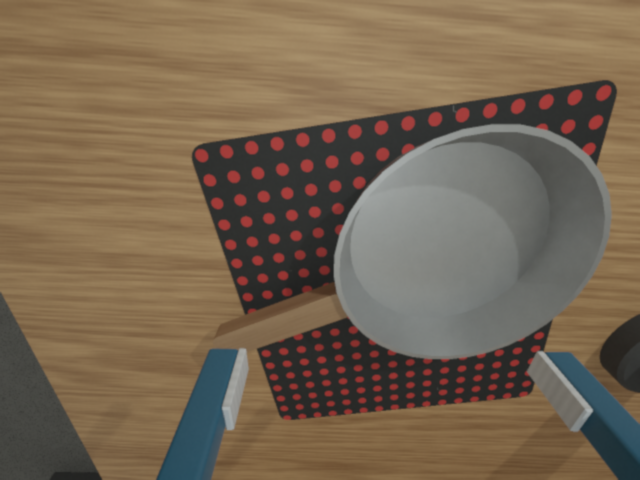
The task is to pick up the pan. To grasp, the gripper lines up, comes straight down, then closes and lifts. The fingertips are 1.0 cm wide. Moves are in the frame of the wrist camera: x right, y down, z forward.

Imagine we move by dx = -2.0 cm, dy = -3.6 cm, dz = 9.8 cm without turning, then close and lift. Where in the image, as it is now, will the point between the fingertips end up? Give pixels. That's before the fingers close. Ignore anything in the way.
[325, 247]

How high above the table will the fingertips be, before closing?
1.4 cm

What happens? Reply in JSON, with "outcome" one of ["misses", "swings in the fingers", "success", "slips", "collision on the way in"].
{"outcome": "swings in the fingers"}
